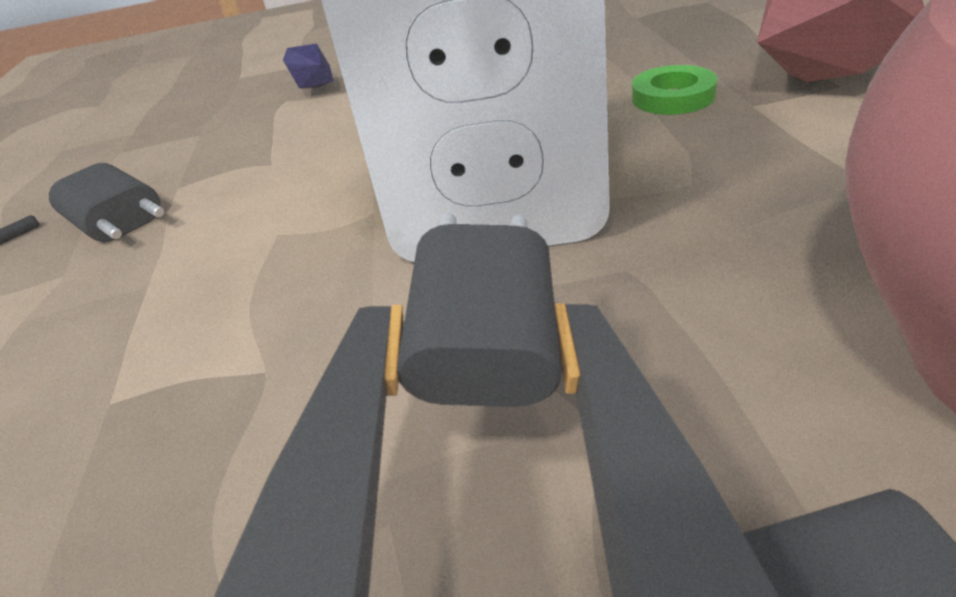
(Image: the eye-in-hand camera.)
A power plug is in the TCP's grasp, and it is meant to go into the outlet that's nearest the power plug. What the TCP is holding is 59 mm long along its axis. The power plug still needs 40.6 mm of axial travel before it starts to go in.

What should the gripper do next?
Tilt the power plug's rear end 3° right, pivoting on its tip. Twist it 9° counterclockwise, as seen from its rear end. Move the power plug 2.3 mm right and 4.8 mm away from the camera. Then guide it straight in.
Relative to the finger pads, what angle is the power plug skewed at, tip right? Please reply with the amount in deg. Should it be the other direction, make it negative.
3
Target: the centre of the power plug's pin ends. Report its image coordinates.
(483, 219)
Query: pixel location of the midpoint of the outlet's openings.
(487, 165)
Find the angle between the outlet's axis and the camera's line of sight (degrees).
27°
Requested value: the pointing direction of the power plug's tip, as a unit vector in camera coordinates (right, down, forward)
[0.02, -0.64, 0.77]
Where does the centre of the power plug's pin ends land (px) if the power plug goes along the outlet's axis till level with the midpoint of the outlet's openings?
(478, 152)
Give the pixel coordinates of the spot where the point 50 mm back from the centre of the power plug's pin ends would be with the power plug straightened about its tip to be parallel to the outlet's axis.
(493, 345)
